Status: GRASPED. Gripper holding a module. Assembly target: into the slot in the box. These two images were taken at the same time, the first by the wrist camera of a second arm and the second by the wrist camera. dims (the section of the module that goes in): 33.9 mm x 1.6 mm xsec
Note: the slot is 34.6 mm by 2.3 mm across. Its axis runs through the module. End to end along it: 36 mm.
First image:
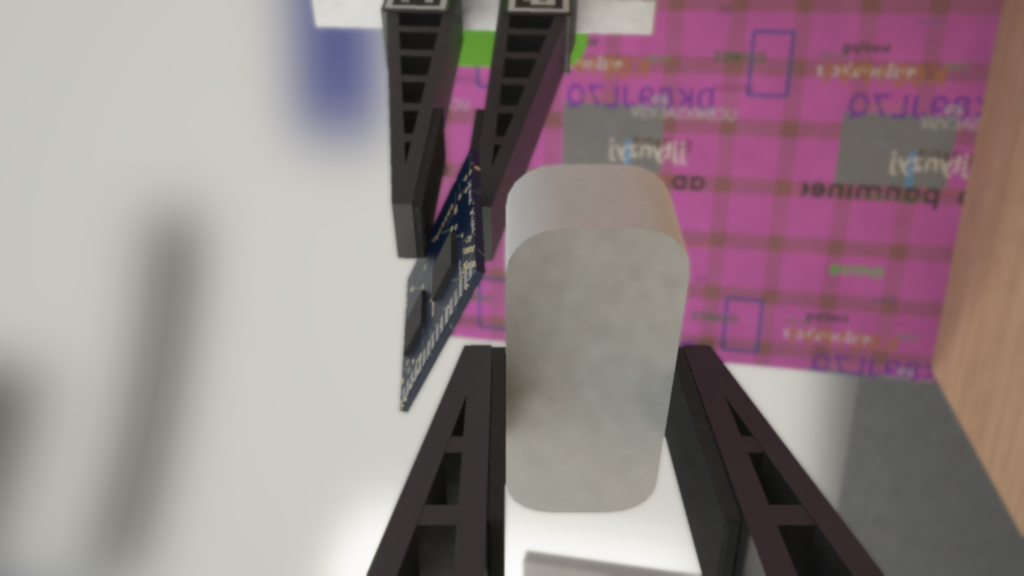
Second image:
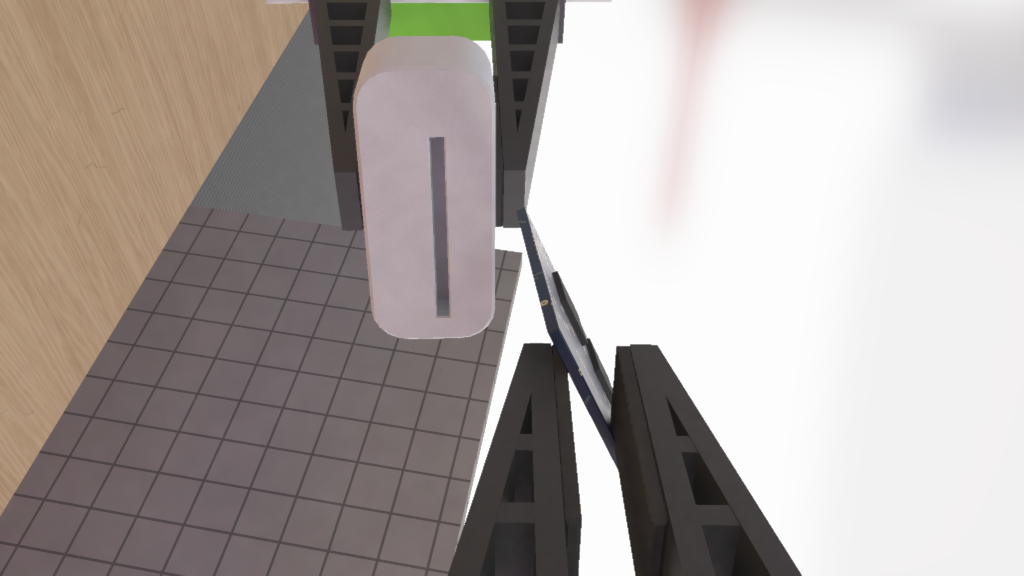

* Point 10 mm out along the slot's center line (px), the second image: x=438, y=263

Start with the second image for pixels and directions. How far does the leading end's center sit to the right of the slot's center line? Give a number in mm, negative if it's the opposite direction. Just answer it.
19.6

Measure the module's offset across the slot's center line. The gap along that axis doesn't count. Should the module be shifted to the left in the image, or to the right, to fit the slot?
It should be shifted to the left.

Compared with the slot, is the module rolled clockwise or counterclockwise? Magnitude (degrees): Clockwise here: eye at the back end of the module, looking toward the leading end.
Counterclockwise, 24°
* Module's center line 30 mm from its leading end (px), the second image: x=592, y=396
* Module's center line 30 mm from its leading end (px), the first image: x=440, y=237
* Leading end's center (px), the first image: x=439, y=347

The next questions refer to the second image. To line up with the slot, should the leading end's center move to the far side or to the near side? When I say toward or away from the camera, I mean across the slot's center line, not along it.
Near side

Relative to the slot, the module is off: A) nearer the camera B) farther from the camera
B
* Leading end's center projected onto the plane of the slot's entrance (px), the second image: x=556, y=271
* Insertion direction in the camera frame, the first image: [0.00, 0.60, -0.80]
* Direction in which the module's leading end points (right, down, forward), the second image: [-0.10, -0.50, 0.86]
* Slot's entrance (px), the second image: x=439, y=233

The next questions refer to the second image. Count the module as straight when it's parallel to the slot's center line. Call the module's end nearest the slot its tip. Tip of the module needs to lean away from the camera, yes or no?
No

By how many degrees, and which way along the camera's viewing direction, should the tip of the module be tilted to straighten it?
3° toward the camera
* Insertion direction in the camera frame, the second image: [-0.05, -0.54, 0.84]

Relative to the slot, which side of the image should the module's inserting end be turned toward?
Right

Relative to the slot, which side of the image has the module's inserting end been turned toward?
Left

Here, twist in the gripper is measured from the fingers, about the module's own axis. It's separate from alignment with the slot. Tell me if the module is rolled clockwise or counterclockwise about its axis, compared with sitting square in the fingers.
Counterclockwise
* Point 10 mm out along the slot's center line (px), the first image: x=564, y=291
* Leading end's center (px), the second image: x=559, y=289
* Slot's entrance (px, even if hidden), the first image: x=568, y=331
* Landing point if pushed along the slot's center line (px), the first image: x=437, y=371
